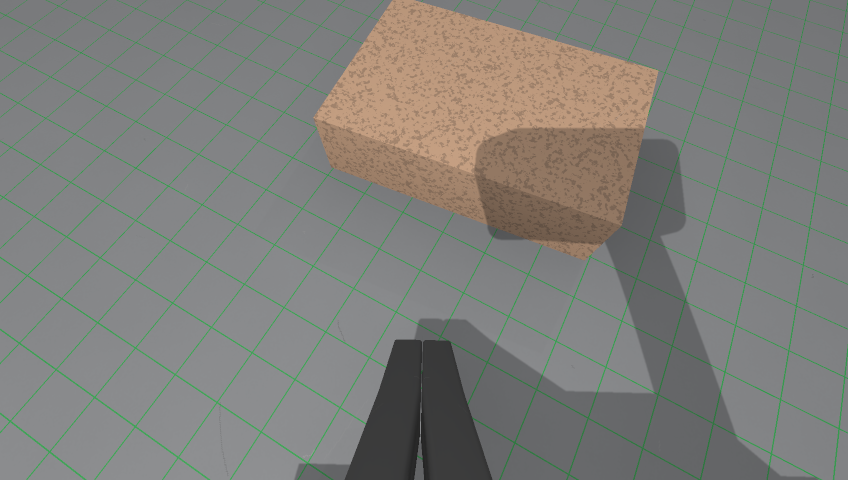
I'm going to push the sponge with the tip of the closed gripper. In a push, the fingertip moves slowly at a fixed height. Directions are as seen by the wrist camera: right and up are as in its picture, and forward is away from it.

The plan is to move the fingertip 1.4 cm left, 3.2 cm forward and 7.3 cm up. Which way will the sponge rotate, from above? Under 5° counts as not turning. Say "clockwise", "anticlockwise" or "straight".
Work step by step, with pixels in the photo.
The push goes from [422, 363] to [384, 133].
In the photo, it goes mostly up.
The center of mass is at [485, 121].
The push's line passes left of the center of mass.
Pushing up, left of the center of mass, turns it clockwise.
Answer: clockwise

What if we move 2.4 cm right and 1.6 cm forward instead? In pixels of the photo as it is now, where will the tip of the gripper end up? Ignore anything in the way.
[498, 347]
